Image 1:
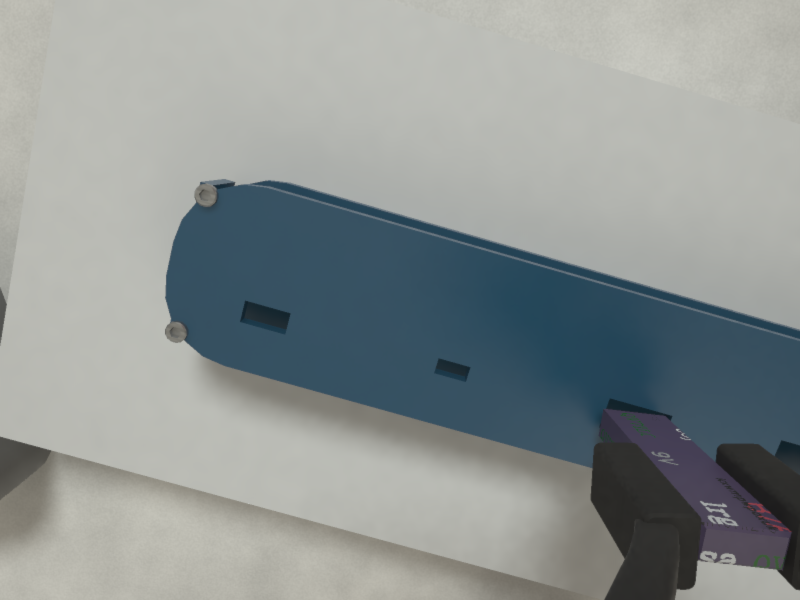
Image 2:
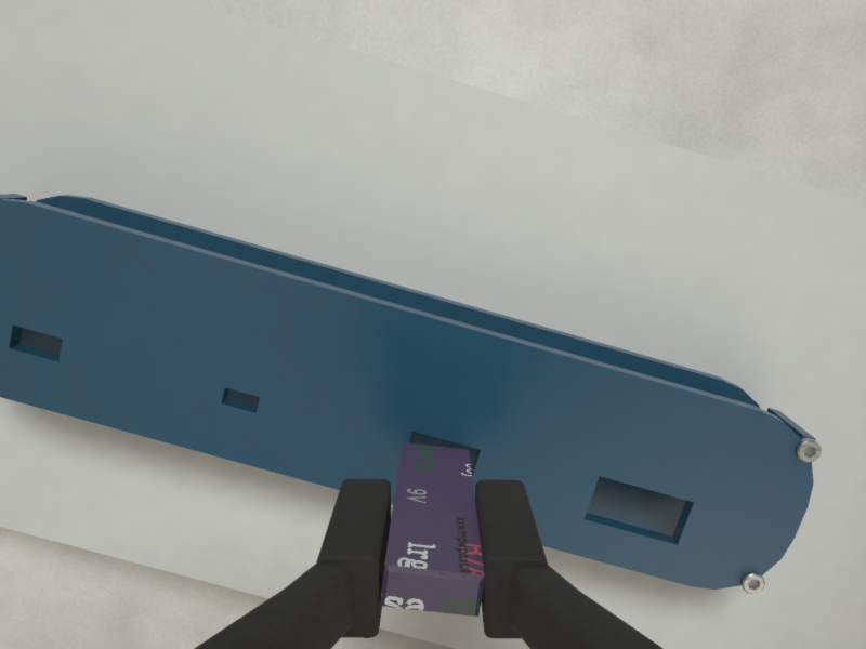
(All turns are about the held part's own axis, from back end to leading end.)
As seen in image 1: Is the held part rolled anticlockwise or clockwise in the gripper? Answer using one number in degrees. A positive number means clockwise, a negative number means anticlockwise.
+6.4
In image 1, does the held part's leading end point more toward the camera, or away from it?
Away
